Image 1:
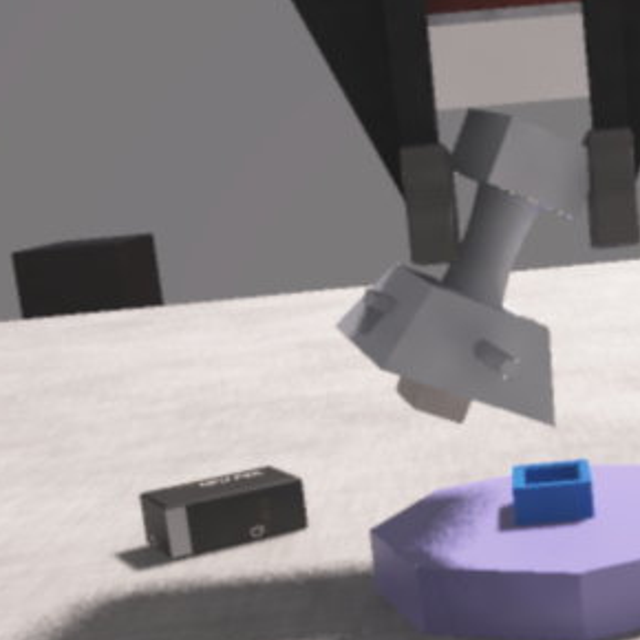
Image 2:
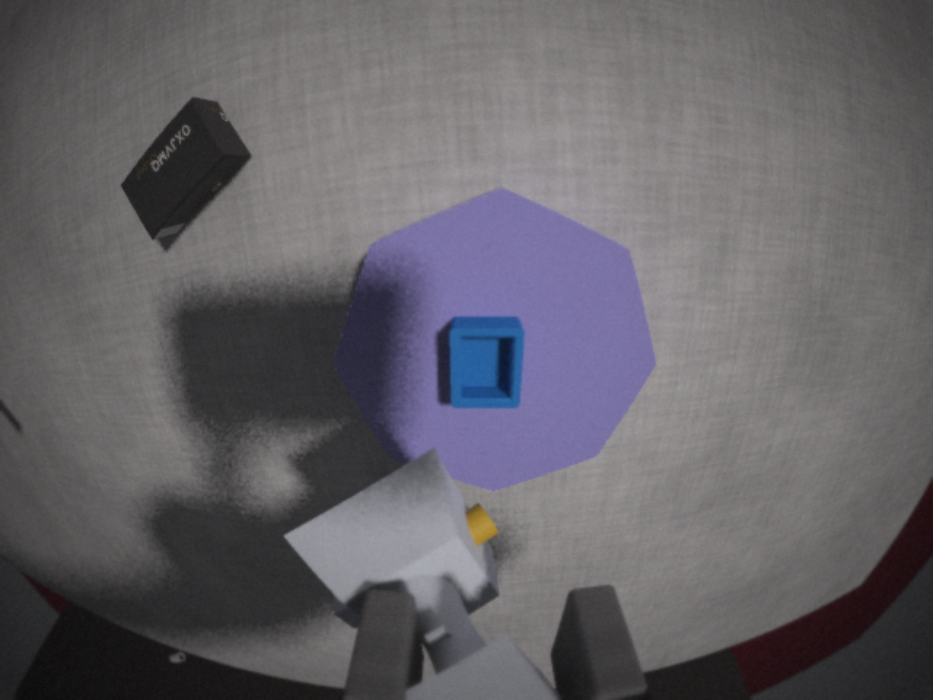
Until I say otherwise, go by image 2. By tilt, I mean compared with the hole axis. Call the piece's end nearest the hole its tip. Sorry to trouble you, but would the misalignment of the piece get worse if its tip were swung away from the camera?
Yes
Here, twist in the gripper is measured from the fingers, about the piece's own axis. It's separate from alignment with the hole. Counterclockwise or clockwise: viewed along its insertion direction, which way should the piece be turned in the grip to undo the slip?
It should be turned clockwise in the grip.
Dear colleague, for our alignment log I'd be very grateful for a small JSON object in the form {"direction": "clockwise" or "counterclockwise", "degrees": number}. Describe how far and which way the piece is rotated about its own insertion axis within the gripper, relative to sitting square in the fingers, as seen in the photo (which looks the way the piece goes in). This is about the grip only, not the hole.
{"direction": "counterclockwise", "degrees": 22}
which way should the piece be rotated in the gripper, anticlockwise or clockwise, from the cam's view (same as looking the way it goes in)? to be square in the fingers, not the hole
clockwise
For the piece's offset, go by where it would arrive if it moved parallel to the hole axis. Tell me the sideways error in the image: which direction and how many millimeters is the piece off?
Left, 15.6 mm
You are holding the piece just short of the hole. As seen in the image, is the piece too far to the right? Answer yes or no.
No
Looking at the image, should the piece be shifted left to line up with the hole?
No
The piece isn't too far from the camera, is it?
Yes, it is.
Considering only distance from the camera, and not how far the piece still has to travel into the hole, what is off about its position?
It is too far from the camera
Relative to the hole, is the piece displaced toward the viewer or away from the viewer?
Away from the viewer
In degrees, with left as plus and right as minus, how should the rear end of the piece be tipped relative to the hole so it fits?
+26°
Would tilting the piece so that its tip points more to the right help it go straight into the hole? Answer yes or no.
yes
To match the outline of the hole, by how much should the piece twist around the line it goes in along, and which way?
Clockwise, 21°.
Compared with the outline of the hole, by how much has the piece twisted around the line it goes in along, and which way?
Anticlockwise, 21°.
